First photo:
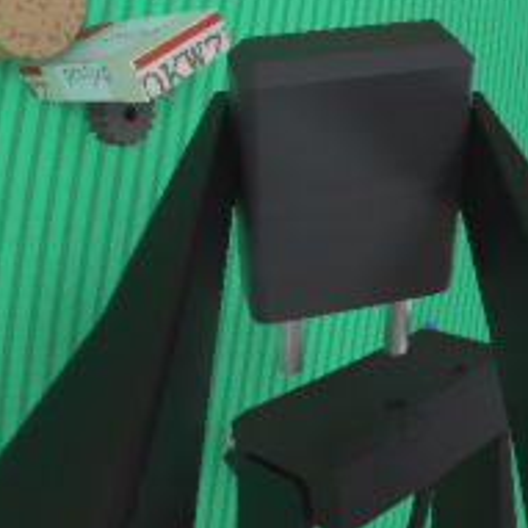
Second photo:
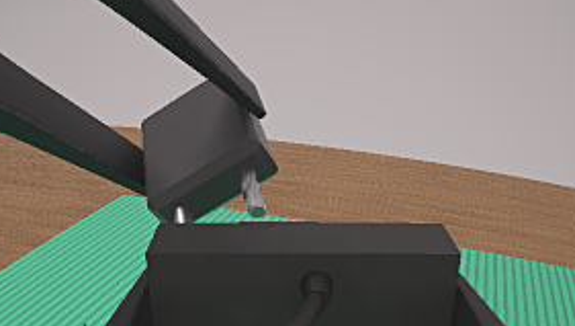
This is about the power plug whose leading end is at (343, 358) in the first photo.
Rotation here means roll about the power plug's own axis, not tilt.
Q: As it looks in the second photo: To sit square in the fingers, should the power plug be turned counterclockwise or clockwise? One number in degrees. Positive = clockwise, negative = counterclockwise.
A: -15
